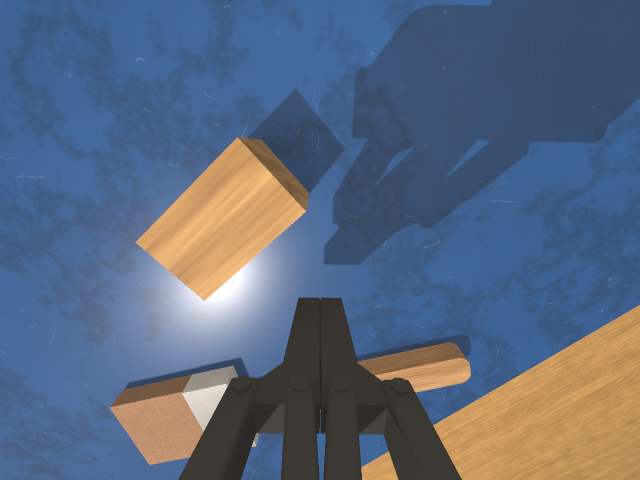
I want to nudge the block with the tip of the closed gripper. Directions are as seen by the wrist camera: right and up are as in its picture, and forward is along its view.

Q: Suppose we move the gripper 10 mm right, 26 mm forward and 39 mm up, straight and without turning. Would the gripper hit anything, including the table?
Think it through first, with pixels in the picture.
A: Path of the gripper's tip: [319, 308] to [338, 221]
Height above the table: 27 mm to -11 mm
After 35 mm, a finger hits the table at [333, 232].
Answer: Yes
